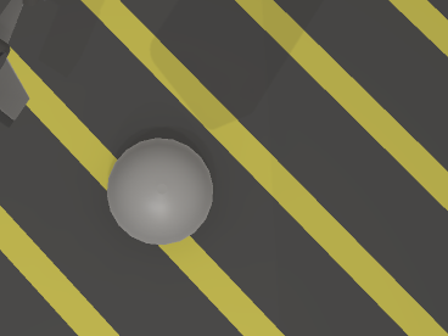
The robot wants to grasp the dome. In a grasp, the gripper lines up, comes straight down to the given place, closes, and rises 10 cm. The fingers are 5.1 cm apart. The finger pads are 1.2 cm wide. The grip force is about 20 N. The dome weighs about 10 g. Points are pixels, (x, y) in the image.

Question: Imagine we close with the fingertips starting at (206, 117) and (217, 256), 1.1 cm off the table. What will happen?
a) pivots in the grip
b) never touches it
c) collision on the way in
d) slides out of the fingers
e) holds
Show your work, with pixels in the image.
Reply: Way in: clear.
The fingers overlap it by 0.5 cm from their tips.
They meet a corner or a slope.
That's too steep for friction to hold.
Answer: d
